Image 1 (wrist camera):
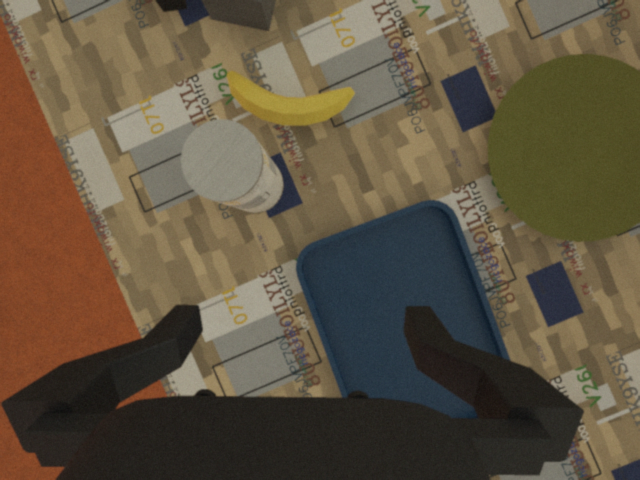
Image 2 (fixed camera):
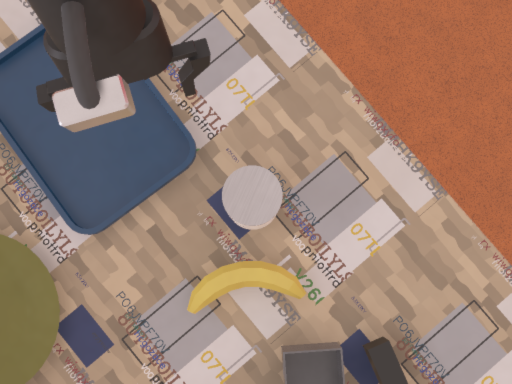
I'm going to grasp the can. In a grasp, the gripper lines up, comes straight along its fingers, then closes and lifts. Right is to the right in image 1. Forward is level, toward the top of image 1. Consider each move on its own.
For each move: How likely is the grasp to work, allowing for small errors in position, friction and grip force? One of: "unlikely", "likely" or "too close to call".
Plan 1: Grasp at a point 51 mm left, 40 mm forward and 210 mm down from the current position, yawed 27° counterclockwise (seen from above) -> unlikely
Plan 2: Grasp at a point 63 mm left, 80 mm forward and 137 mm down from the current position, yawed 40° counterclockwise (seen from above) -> too close to call
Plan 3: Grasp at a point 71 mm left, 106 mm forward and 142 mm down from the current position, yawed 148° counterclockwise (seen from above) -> likely
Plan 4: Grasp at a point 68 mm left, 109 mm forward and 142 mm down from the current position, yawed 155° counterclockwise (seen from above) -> likely
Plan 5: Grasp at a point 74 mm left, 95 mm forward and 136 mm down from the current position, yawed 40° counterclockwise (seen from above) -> likely
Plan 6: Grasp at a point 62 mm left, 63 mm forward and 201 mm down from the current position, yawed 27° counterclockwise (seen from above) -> unlikely
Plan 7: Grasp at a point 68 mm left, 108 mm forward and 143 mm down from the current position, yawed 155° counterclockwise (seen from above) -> likely
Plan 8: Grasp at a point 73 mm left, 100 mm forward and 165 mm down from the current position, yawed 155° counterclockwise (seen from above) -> likely
